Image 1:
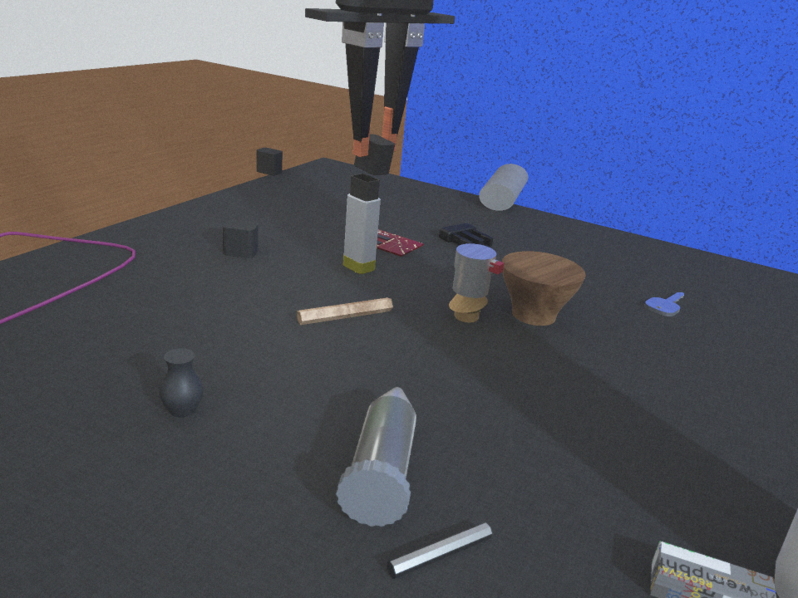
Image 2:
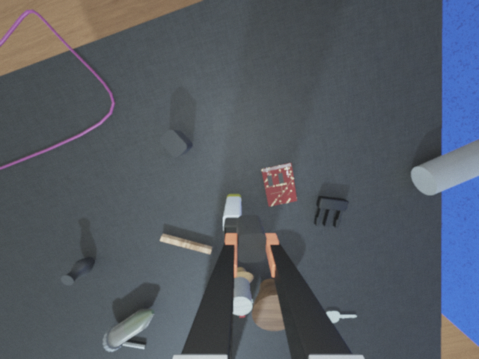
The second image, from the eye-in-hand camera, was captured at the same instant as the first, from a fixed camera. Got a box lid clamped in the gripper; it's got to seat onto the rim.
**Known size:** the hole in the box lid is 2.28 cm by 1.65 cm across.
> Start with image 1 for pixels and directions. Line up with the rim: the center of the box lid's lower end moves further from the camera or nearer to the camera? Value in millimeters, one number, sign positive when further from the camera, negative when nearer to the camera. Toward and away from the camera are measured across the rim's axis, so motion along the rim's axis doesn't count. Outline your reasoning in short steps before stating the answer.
Image 1: leading end at [371, 169], rim at [365, 177]
Image 2: leading end at [248, 228], rim at [231, 235]
Let g be the gap along the axis, d the offset away from image 1's camera, and s the offset to the right in image 1
s ≈ 4.2 mm
In image 1 it looks 7.2 mm out along the axis: 0.96 g + 0.28 d = 7.2
In image 2 it looks -7.5 mm out along the axis: 0.55 g - 0.65 d + 0.53 s = -7.5
Solving: g = 2.5 mm, d = 17.1 mm
=> -17.1
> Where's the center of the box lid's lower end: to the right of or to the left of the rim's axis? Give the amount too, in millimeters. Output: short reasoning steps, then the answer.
Leading end at [371, 169], rim at [365, 177]
Gap along the axis ≈ 2.5 mm
Pushed straight on, it lands at [371, 172]
Its miss has a component of 5.3 px to the right
Scale that way ≈ 1.24 px/mm
Offset = 5.3 / 1.24 = 4.3 mm
=> Right, 4.3 mm
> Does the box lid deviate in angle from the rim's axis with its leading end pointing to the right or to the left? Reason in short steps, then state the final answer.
Leading end at [371, 169]
20 mm back along its center line: [376, 145]
If it were straight, that would be at [373, 145]
The difference has a component of 3.1 px to the right
At about 1.25 px/mm, that's 3.1 / 1.25 = 2.5 mm
Its back end leans asin(2.5 / 20) = 7° that way, so its leading end points to the left
=> Left
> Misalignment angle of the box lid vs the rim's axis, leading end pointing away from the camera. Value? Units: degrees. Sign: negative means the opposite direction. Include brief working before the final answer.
If it were straight, the box lid would be seen about 74° from end-on
It's seen about 74° from end-on
Its back end leans 74 - 74 = 0°
=> 0
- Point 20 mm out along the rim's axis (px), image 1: [367, 153]
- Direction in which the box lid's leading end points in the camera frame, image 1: [-0.21, 0.87, 0.45]
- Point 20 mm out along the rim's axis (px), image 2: [230, 250]
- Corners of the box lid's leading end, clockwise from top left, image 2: [236, 215], [260, 214], [259, 239], [236, 241]
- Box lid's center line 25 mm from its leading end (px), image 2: [252, 248]
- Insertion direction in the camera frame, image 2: [0.00, -0.26, 0.97]
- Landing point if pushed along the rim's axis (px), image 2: [248, 226]
